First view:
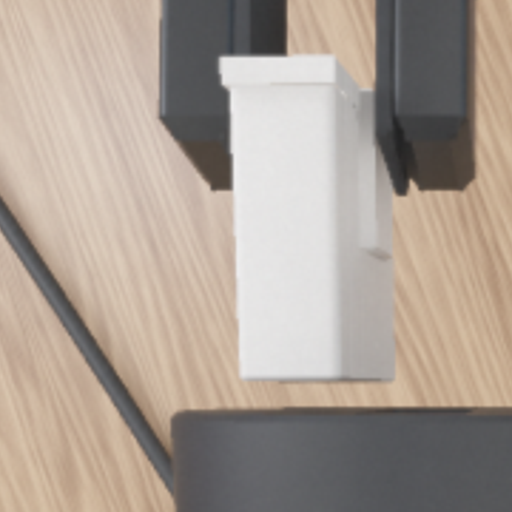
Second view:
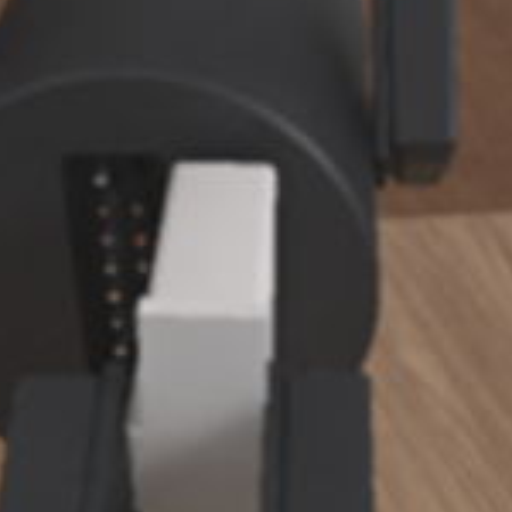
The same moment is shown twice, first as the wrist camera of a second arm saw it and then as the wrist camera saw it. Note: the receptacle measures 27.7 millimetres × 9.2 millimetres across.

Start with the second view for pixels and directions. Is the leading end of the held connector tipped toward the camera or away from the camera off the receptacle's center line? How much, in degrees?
0 degrees
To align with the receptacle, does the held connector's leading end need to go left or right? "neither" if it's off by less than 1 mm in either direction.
left
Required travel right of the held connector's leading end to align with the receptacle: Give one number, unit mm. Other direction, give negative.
-9
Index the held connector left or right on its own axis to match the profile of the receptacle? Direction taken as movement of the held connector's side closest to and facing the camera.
left
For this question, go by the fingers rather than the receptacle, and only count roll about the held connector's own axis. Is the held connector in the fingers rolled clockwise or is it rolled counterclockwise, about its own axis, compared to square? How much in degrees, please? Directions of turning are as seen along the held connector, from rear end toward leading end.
clockwise, 3 degrees
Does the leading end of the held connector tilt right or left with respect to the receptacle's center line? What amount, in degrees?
0 degrees
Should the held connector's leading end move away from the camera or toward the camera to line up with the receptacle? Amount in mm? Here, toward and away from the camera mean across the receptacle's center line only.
away, 3 mm
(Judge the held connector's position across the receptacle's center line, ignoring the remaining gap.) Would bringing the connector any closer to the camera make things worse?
Yes
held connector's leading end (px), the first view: (326, 381)
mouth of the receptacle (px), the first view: (425, 410)
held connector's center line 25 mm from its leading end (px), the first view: (319, 100)
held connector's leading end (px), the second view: (224, 299)
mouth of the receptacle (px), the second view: (126, 291)
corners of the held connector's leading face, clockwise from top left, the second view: (173, 161), (274, 164), (269, 423), (179, 420)
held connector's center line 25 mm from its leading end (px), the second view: (204, 474)
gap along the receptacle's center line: 3 mm
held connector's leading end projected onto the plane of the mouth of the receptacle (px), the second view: (226, 284)
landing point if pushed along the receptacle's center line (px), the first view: (326, 410)
